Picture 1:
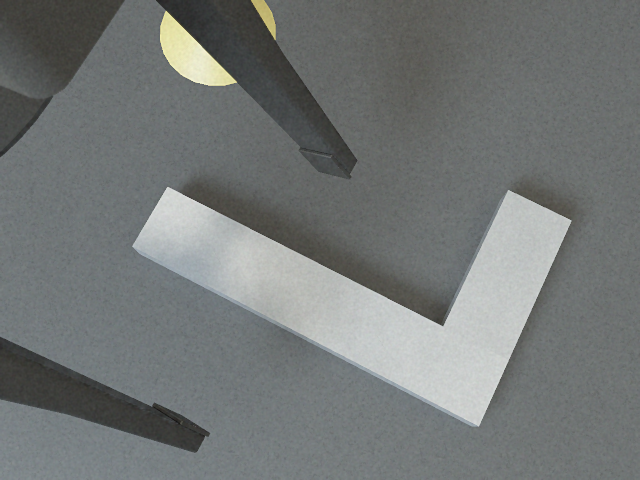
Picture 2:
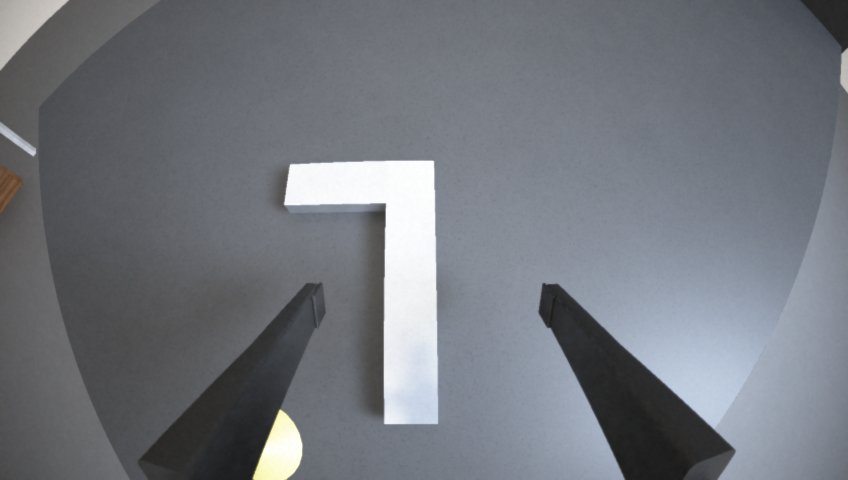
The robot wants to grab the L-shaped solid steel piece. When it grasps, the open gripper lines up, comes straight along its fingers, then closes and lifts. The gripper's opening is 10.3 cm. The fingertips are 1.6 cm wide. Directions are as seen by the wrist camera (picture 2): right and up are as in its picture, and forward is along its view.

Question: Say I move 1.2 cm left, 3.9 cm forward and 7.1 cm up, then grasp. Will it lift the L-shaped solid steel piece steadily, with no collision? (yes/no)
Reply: no

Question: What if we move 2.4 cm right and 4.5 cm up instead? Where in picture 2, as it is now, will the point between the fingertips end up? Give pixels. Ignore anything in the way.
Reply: (484, 202)

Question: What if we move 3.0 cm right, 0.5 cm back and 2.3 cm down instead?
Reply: (498, 347)
